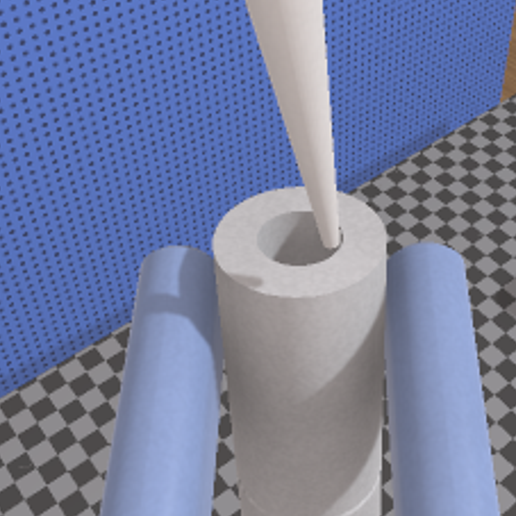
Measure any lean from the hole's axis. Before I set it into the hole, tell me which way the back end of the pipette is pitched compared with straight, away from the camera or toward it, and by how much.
Away from the camera by 3°
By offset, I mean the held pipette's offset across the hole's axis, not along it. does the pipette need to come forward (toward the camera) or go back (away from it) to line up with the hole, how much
back, 10.1 mm
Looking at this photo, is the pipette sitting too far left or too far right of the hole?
It's sitting too far right.
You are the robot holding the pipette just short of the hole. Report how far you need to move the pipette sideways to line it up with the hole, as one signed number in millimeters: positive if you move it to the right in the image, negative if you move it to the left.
-3.9 mm
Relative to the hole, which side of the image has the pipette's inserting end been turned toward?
Right
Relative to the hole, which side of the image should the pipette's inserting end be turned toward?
Left
